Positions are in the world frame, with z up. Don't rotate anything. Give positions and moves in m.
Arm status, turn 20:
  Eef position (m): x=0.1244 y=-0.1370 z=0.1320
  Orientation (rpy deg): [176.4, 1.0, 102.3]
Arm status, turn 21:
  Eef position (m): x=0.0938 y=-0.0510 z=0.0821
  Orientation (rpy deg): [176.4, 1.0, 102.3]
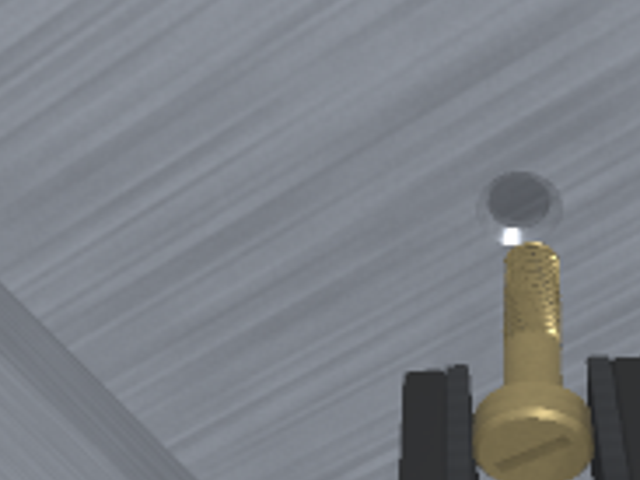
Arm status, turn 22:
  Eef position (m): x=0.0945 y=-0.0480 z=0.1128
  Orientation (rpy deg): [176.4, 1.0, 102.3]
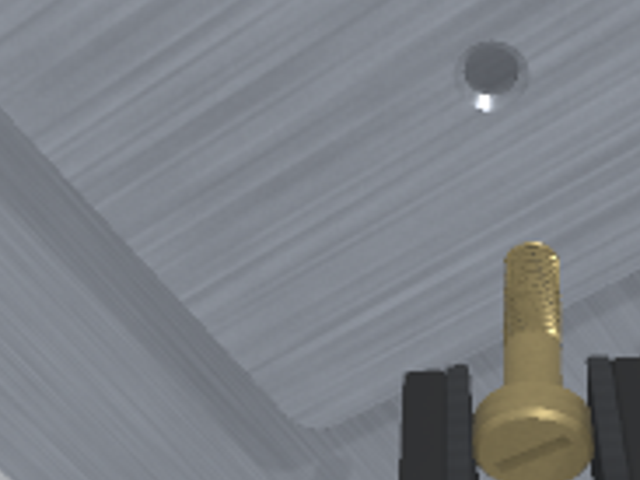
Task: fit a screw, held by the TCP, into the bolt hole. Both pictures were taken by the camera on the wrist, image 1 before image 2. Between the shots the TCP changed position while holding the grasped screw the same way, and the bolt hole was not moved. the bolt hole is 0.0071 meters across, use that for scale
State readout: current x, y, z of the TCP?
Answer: x=0.0945 y=-0.0480 z=0.1128
